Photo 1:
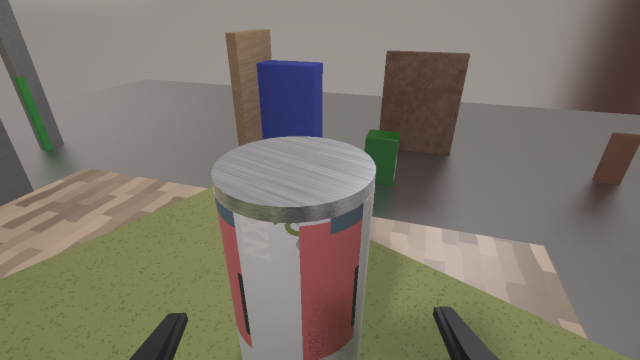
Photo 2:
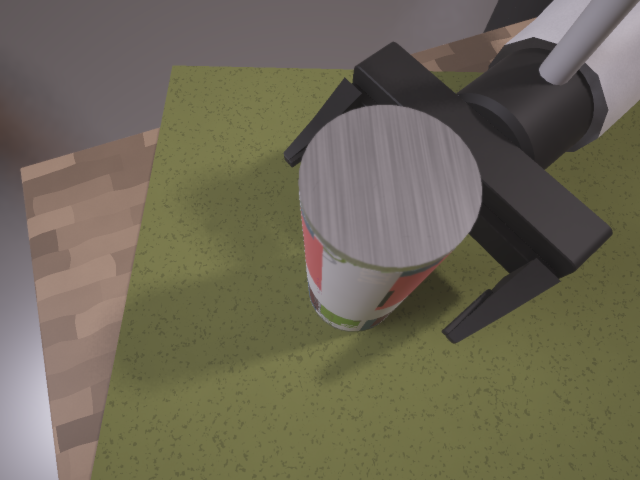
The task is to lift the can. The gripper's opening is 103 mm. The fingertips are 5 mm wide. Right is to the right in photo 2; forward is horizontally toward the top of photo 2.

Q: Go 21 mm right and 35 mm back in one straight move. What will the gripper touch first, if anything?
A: The can
